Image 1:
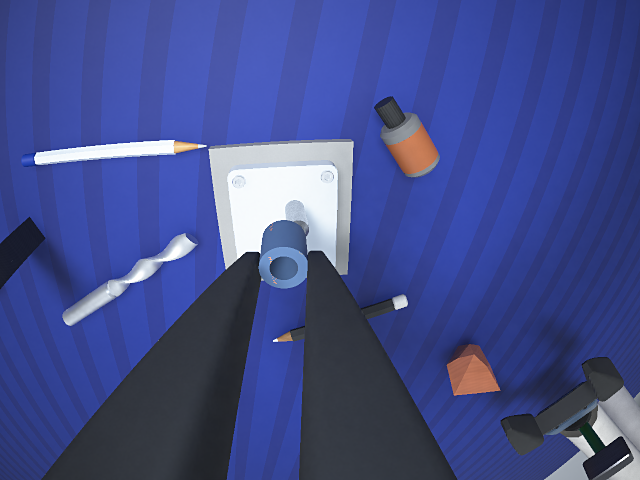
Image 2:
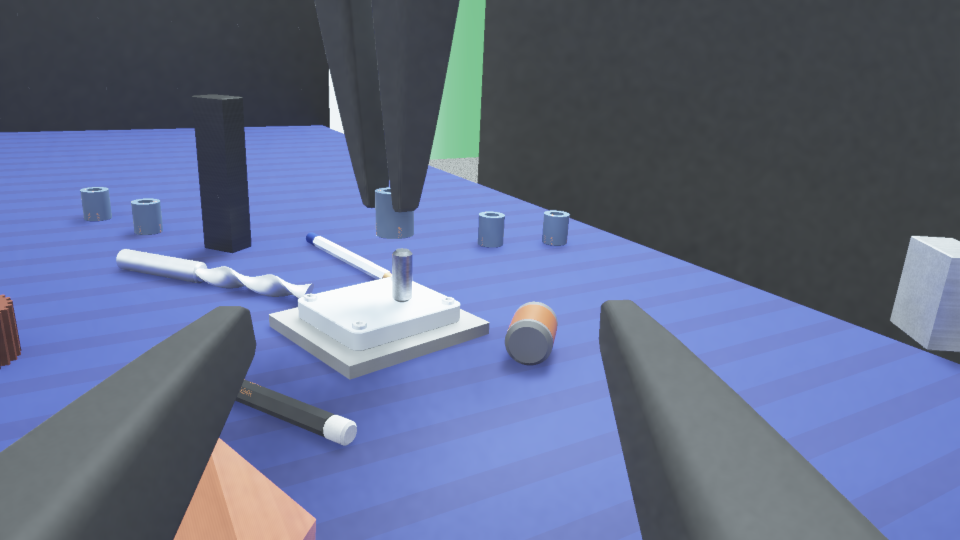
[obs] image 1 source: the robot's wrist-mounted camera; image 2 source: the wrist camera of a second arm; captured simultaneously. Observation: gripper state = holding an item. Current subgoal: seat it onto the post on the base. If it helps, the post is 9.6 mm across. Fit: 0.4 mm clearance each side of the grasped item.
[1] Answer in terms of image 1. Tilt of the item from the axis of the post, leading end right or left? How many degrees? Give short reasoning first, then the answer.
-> Leading end at x=284, y=239
20 mm back along its center line: x=283, y=266
If it were straight, that would be at x=286, y=266
The difference has a component of 2.7 px left
At about 2.77 px/mm, that's 2.7 / 2.77 = 1.0 mm
Its back end leans asin(1.0 / 20) = 3° that way, so its leading end points right
=> 3° right
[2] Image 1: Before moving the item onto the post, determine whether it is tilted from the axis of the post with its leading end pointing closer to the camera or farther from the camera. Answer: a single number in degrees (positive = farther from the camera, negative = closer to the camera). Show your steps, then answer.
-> If it were straight, the item would be seen about 30° from end-on
It's seen about 30° from end-on
Its back end leans 30 - 30 = 0°
=> 0
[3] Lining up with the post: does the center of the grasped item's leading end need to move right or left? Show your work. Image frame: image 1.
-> Leading end at x=284, y=239, post at x=298, y=232
Gap along the axis ≈ 6.0 mm
Pushed straight on, it lands at x=283, y=232
Its miss has a component of 14.8 px left
Scale that way ≈ 2.35 px/mm
Offset = 14.8 / 2.35 = 6.3 mm
=> Right
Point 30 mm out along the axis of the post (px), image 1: x=304, y=272
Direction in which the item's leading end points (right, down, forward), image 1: [-0.06, -0.49, 0.87]
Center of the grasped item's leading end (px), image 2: x=395, y=234
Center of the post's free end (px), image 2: x=402, y=250
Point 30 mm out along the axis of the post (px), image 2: x=403, y=187
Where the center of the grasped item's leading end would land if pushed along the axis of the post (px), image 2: x=395, y=246
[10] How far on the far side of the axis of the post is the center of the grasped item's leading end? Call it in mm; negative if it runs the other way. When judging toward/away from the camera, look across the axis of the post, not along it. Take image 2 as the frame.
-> 5.3
